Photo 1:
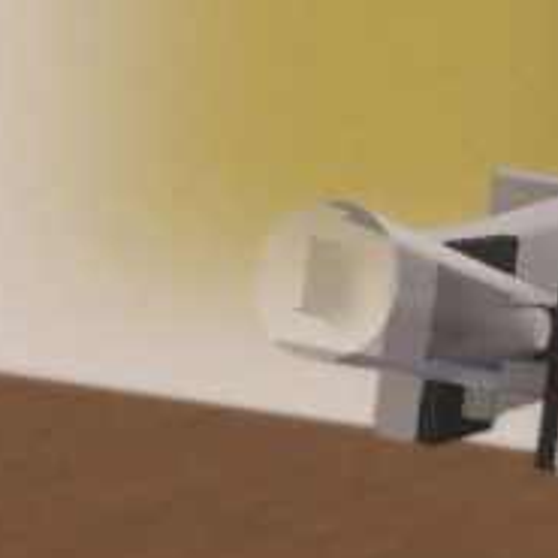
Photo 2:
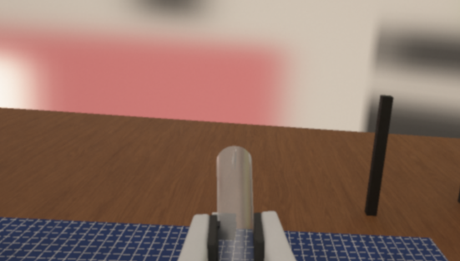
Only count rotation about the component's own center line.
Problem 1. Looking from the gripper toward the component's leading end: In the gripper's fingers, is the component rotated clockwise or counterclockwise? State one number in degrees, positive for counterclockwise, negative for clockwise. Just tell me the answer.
-6

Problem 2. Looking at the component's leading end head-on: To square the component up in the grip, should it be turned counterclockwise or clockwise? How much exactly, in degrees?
Clockwise, 6 degrees

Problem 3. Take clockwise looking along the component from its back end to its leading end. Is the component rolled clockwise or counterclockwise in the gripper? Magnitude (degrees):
Clockwise, 6 degrees
